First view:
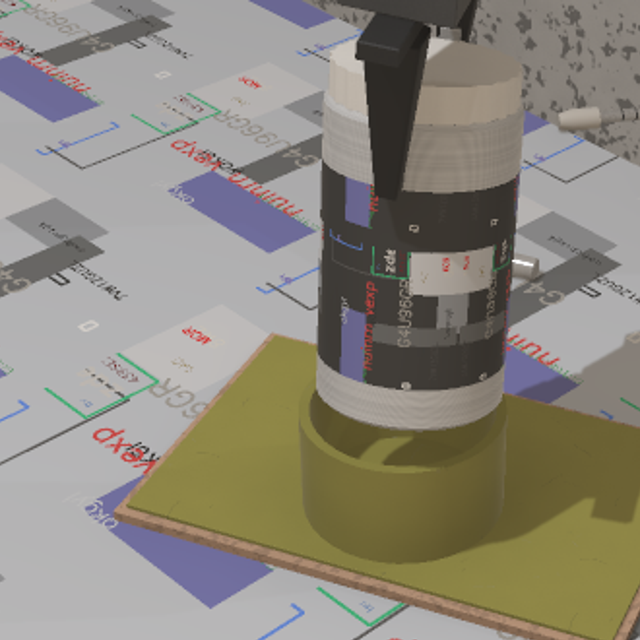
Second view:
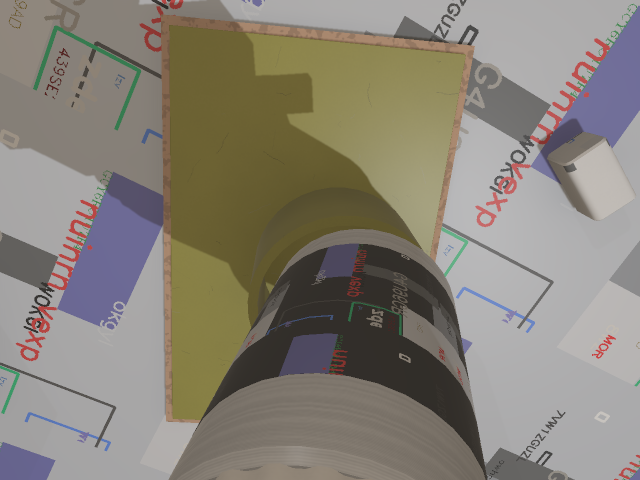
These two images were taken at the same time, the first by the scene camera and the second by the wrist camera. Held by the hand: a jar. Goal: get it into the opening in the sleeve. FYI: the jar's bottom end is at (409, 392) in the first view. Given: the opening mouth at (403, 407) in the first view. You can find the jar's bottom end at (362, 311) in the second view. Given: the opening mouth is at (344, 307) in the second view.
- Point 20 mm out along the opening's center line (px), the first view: (403, 362)
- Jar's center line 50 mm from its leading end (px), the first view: (416, 259)
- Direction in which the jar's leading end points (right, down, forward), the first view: [-0.10, 0.89, 0.45]
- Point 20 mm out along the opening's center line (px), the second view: (349, 333)
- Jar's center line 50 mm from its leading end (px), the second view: (348, 398)
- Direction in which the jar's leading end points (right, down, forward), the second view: [0.16, -0.36, 0.92]
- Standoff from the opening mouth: 11.8 mm
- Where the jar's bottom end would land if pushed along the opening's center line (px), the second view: (358, 297)
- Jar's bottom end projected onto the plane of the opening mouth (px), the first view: (409, 418)
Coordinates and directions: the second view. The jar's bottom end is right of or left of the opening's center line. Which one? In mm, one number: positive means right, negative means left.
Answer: 6.4
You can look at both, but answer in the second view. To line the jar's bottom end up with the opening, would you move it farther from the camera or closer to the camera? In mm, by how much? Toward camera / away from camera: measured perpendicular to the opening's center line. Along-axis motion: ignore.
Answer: Farther, 2.9 mm
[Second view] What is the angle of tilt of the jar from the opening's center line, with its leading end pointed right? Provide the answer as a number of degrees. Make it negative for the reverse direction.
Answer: 11.6
